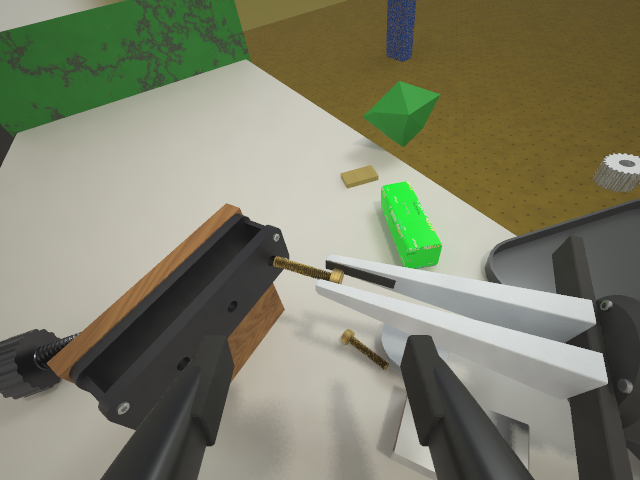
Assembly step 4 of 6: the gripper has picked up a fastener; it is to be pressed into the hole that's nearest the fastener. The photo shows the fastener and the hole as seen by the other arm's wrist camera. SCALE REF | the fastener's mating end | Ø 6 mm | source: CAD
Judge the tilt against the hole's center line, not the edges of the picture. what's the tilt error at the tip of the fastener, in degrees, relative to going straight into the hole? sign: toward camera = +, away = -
+12°
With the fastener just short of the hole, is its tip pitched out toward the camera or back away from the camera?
Out toward the camera
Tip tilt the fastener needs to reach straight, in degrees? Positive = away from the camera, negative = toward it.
+12°
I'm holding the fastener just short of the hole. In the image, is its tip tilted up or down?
Down
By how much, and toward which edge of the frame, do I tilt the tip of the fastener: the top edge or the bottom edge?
6° toward the top edge
